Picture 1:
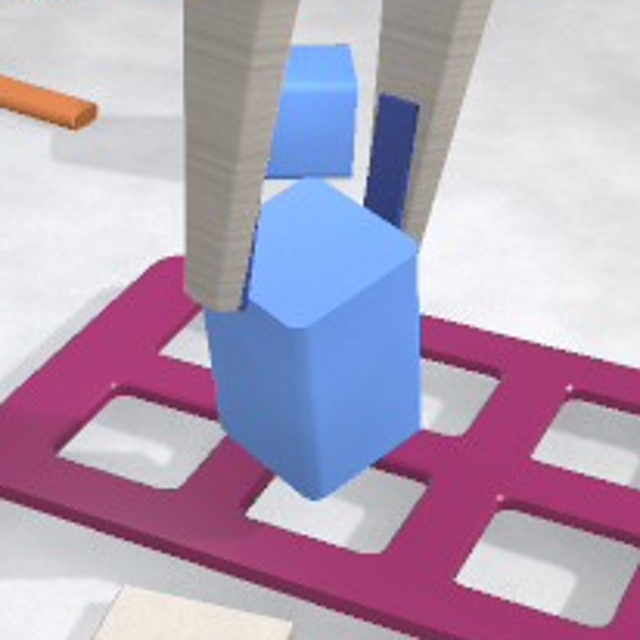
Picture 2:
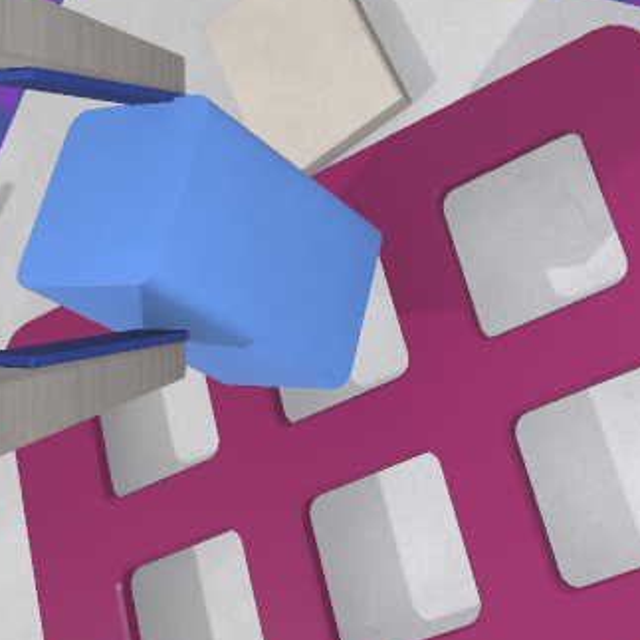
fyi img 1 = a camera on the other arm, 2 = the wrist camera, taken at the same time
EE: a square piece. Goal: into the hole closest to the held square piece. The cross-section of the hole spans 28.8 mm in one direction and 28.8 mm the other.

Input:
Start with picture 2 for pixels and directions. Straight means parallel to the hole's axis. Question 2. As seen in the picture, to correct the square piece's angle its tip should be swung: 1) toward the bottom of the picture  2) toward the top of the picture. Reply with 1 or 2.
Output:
2

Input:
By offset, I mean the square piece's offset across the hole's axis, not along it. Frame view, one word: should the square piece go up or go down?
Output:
down

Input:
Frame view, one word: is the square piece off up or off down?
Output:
up

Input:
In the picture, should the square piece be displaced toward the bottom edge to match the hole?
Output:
Yes

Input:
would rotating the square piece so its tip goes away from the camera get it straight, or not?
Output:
yes

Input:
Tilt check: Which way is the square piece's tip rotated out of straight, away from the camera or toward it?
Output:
The tip is rotated 8° toward the camera.

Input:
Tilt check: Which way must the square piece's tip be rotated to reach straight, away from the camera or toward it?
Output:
The tip must be rotated 8° away from the camera.

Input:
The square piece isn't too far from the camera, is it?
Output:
No, it isn't.

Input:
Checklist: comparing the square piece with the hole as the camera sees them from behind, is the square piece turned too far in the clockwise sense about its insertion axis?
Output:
Yes

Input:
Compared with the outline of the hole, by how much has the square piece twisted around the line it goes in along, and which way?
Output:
Clockwise, 24°.

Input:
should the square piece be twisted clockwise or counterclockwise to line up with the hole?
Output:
counterclockwise
